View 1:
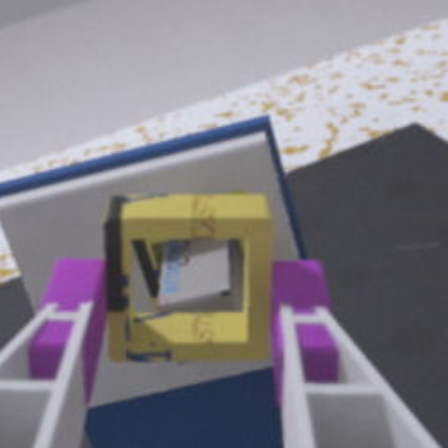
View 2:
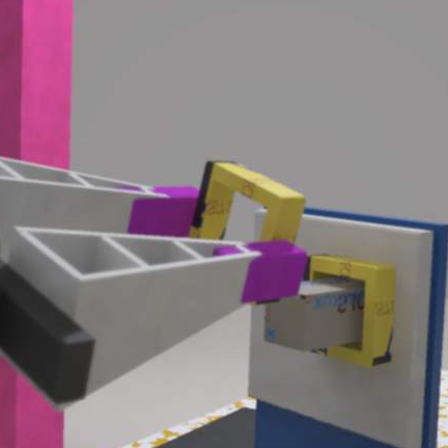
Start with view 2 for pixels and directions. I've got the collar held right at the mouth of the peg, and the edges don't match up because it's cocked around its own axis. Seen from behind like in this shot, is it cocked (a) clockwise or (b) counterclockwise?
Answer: a
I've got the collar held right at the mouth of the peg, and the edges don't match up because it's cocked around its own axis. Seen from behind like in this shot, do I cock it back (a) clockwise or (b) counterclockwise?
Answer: b
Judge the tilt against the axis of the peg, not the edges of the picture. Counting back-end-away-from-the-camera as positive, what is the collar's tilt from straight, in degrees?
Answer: -2 degrees
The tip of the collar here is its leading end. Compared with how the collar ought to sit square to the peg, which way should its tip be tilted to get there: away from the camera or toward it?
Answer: Toward it
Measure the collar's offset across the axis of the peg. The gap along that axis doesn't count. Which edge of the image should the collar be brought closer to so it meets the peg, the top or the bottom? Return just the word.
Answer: bottom
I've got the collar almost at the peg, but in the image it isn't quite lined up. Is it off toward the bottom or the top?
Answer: top
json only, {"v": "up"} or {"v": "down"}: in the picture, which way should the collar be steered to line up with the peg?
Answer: {"v": "down"}
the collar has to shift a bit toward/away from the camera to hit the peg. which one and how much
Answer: away, 9.5 mm
